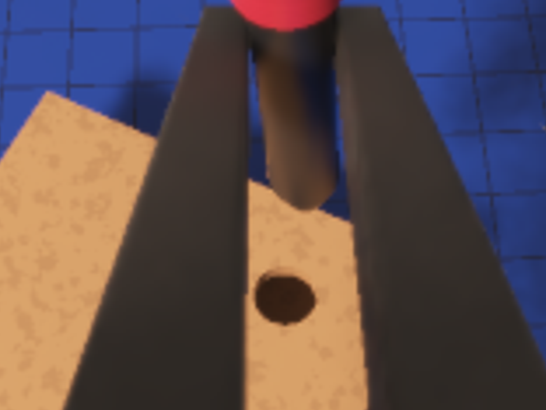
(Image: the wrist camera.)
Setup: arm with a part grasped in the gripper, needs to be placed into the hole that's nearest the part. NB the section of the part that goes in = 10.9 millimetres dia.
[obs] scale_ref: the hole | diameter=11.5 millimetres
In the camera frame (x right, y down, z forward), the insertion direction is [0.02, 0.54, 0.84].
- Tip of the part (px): (305, 193)
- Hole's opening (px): (285, 295)
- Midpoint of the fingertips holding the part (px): (291, 26)
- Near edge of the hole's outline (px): (283, 325)
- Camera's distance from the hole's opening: 22.1 cm
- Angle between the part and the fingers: 61°
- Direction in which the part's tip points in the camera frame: [0.09, 0.54, 0.84]
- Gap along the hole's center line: 28.8 mm
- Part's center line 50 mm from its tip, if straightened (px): (318, 11)
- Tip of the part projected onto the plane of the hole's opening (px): (300, 266)
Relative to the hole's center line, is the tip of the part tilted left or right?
Right
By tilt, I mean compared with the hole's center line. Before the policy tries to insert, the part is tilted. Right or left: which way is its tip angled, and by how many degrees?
Right, 4 degrees
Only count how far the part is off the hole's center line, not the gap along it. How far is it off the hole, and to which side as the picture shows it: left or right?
2.2 mm to the right
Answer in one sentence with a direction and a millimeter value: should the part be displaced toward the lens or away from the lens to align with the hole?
It should be displaced 5.9 mm toward the lens.
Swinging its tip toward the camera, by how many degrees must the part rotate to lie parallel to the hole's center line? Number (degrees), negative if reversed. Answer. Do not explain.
1
